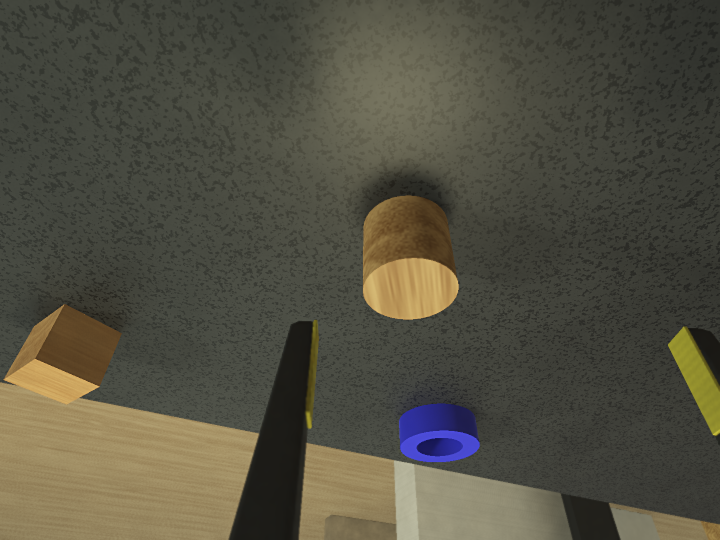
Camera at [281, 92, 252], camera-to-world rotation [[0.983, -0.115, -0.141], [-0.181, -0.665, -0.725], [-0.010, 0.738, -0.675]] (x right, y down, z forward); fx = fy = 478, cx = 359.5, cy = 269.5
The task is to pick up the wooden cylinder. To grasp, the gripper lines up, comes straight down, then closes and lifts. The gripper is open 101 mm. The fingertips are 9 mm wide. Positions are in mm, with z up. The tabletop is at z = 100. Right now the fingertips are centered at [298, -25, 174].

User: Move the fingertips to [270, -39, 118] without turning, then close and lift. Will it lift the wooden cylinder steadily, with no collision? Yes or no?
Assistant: Yes

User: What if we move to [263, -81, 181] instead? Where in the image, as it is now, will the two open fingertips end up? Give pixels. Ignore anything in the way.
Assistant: [260, 443] and [535, 447]

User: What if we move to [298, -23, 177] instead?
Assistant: [315, 334] and [682, 341]
